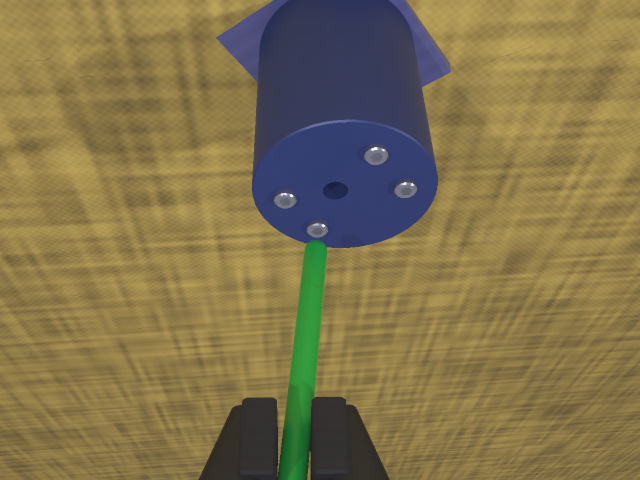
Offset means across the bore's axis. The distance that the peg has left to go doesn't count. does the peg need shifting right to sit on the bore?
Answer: yes
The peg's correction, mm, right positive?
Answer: 4.7 mm
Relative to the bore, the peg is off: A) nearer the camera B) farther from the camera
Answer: B
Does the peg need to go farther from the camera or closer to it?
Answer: Closer to the camera, by 4.6 mm.
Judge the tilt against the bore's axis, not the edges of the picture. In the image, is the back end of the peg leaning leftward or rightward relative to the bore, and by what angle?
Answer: Leftward, 6°
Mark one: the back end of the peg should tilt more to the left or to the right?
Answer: right
